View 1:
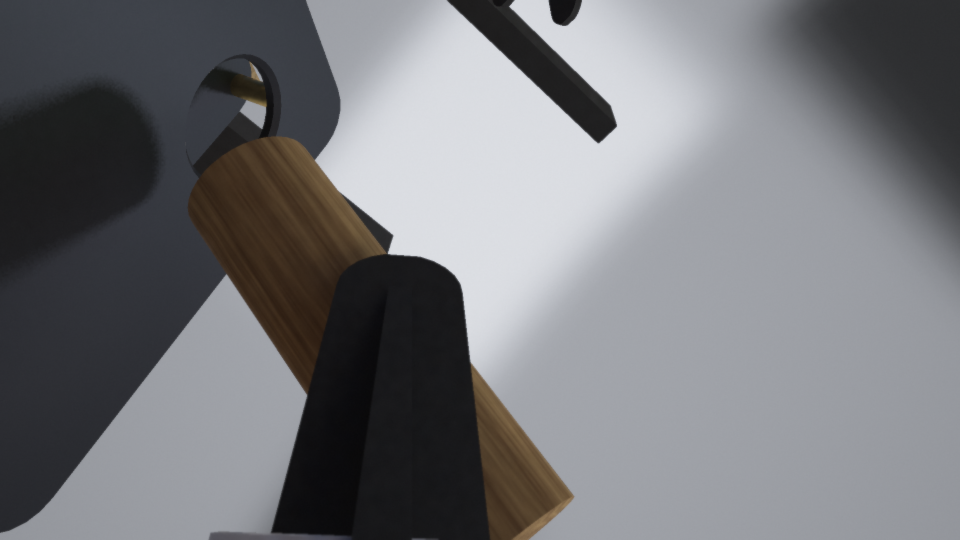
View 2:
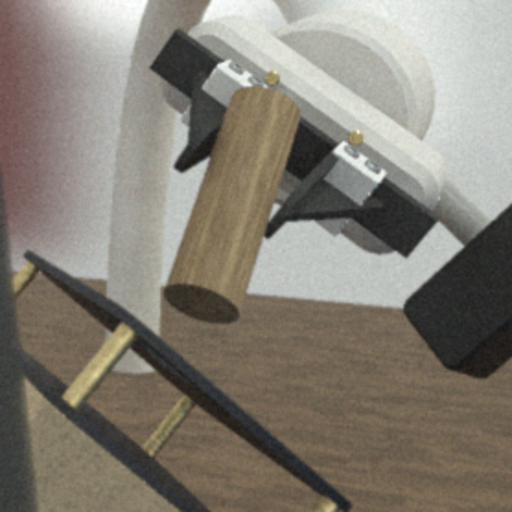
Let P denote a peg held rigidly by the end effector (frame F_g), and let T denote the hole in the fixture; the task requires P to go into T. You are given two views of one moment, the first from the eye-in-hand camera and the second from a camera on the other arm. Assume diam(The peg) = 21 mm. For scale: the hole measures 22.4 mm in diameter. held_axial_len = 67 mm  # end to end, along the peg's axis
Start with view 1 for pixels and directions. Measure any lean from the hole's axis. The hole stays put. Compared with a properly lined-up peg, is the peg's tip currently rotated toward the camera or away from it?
The tip is rotated 5° away from the camera.
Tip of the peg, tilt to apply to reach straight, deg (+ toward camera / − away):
5°
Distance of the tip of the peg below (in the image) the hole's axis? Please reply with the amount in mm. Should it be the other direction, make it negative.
9.2
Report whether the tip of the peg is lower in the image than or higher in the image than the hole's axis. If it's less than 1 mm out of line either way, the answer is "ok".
lower
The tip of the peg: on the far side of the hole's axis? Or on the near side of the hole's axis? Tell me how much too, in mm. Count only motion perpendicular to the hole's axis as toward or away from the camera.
11.5 mm to the near side
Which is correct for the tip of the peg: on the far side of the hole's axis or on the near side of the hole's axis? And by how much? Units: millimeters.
11.5 mm to the near side
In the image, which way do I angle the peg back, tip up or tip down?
Tip down
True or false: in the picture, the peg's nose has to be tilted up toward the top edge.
False
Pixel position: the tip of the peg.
(251, 187)
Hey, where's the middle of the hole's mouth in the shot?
(236, 122)
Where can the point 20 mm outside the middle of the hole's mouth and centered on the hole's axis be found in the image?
(327, 156)
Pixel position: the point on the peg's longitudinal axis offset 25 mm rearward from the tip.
(335, 304)
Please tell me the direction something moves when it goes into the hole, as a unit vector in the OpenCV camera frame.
[-0.88, -0.35, 0.33]
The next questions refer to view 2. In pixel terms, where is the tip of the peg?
(201, 304)
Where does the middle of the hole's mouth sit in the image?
(165, 350)
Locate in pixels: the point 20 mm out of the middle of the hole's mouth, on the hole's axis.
(214, 289)
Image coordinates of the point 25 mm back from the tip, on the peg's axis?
(226, 226)
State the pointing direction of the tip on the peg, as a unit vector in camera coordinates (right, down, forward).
[-0.36, 0.79, -0.50]
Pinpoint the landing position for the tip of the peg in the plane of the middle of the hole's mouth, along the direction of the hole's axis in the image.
(163, 352)
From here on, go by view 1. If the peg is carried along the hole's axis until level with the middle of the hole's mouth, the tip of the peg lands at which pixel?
(174, 155)
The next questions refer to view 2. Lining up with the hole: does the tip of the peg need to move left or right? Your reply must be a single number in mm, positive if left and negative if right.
-0.3
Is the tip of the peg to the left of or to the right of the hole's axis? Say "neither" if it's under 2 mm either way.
neither
